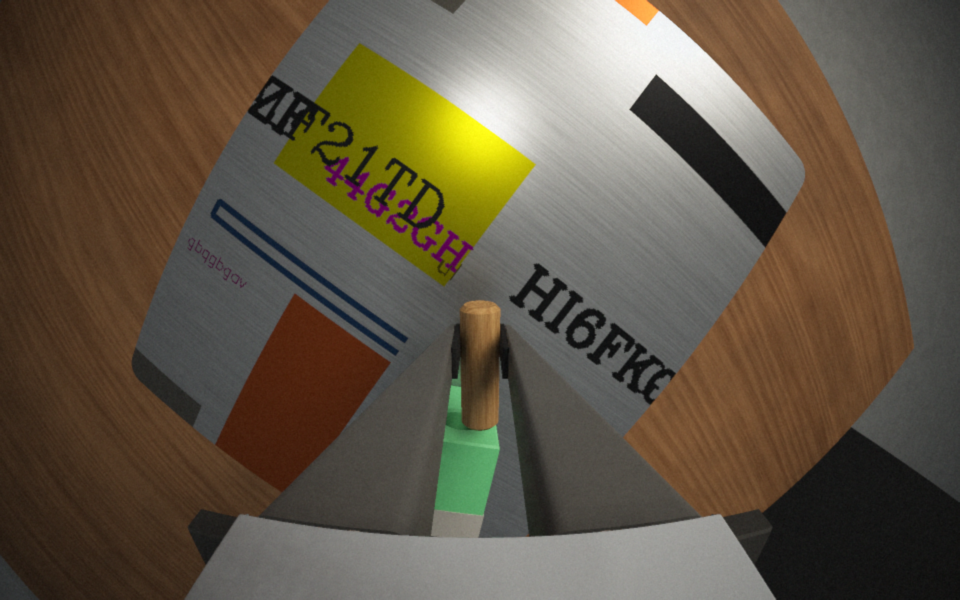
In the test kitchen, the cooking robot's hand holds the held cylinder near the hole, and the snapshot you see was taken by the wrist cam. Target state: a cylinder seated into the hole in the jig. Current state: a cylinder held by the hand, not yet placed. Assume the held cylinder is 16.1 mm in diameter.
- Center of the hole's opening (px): [460, 418]
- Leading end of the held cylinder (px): [480, 423]
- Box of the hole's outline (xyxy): [440, 409, 479, 428]
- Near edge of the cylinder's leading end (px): [478, 430]
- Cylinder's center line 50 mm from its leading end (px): [480, 313]
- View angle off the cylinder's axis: 59°
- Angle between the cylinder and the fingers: 90°
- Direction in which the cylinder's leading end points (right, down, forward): [0.00, 0.97, 0.24]
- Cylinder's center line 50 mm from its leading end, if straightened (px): [502, 314]
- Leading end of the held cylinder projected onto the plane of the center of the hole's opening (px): [477, 435]
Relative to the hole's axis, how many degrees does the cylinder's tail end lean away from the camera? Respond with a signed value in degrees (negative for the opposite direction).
-3
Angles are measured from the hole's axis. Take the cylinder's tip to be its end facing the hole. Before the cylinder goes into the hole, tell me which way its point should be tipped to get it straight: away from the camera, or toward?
Toward
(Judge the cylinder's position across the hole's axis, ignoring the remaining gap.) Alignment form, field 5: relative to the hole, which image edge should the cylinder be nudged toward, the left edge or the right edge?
Left edge
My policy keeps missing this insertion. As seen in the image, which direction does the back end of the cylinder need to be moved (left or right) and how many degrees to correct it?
Right, 10 degrees
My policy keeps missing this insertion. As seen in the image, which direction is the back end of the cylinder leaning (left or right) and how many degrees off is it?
Left, 10 degrees
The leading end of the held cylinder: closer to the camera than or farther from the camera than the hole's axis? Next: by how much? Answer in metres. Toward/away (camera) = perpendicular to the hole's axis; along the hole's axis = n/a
Closer, 0.0128 m
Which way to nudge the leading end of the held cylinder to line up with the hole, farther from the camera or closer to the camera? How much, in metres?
Farther, 0.0128 m
